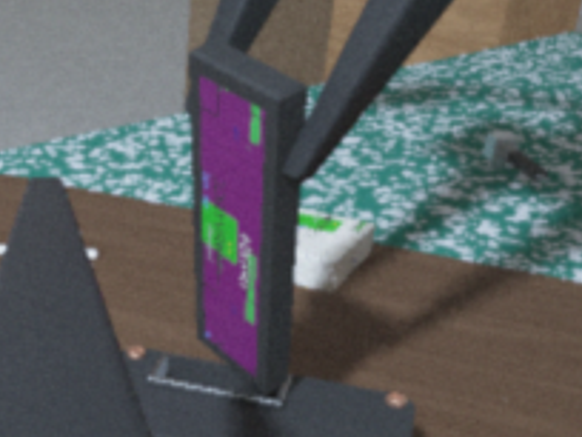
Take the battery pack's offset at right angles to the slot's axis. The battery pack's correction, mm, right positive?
-6 mm
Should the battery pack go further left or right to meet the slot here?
left
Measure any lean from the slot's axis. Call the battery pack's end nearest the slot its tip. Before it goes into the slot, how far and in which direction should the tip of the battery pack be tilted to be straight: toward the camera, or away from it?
16.5° toward the camera
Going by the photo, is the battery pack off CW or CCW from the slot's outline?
It's off 35.9° CW.
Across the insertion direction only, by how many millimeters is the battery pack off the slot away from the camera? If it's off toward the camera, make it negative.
+4 mm
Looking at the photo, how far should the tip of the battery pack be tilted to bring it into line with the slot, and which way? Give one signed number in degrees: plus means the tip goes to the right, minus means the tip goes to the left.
-3.7°
